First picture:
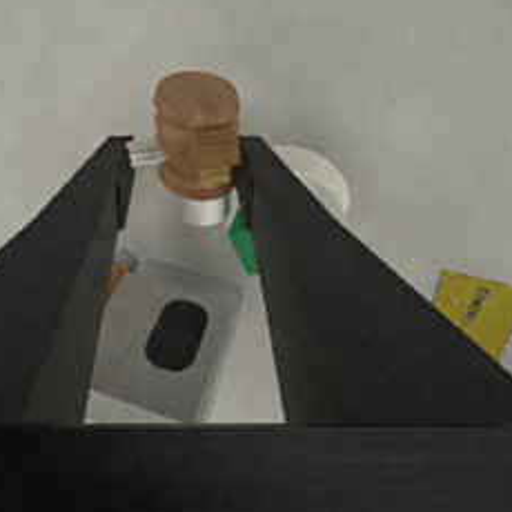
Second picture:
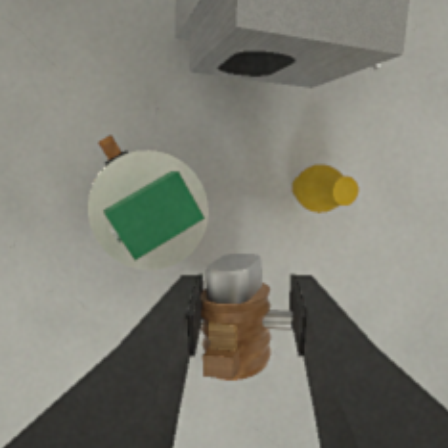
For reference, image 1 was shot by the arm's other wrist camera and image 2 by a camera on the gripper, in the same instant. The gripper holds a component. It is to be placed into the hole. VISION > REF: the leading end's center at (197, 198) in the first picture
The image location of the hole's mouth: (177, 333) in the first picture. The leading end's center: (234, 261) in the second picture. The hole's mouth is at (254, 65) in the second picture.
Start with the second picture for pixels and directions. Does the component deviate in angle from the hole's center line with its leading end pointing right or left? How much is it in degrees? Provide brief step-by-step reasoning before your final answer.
Leading end at (234, 261)
30 mm back along its center line: (237, 338)
If it were straight, that would be at (230, 339)
The difference has a component of 6.2 px right
At about 2.64 px/mm, that's 6.2 / 2.64 = 2.3 mm
Its back end leans asin(2.3 / 30) = 4° that way, so its leading end points left
=> left, 4°
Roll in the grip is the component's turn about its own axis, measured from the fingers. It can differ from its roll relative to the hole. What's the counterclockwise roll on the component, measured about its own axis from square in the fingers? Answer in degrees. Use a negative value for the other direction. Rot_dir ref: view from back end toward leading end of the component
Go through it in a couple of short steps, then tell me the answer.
Across its leading end, its midline runs from (214, 260) to (254, 262)
Square in the fingers, that would run from (213, 262) to (255, 260)
So it's rolled about 15° counterclockwise
=> 15
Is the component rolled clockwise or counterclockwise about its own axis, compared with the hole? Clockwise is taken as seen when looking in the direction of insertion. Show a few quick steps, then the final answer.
Across its leading end, its midline runs from (214, 260) to (254, 262)
Matched to the hole, that would run from (214, 263) to (254, 259)
So it's rolled about 34° counterclockwise
=> counterclockwise
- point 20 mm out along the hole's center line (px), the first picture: (180, 298)
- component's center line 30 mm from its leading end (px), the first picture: (196, 118)
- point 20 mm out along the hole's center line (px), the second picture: (251, 129)
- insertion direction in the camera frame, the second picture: [0.05, -0.97, -0.22]
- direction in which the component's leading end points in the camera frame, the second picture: [-0.03, -0.97, -0.25]
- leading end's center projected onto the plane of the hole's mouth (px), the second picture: (243, 66)
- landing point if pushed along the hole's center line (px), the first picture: (186, 328)
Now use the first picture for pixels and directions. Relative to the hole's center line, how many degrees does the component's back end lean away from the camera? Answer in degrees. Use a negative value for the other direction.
2
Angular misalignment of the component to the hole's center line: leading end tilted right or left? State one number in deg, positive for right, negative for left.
5
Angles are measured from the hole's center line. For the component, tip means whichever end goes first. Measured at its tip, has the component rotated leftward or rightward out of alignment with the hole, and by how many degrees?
Rightward, 5°
